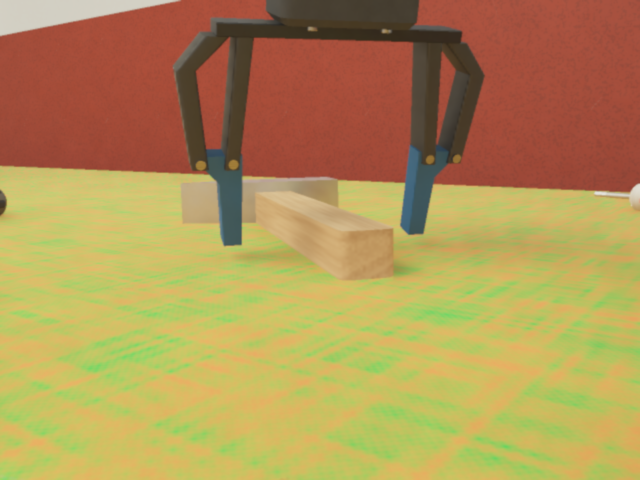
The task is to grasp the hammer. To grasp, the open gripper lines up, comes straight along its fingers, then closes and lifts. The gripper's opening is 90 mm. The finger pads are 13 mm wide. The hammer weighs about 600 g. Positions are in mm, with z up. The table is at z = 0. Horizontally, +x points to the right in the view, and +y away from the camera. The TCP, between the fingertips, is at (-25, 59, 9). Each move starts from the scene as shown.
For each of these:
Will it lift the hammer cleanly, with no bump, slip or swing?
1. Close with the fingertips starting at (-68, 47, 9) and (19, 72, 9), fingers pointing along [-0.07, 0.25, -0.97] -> No
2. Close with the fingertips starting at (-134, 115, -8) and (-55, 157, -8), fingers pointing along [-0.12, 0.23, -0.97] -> No
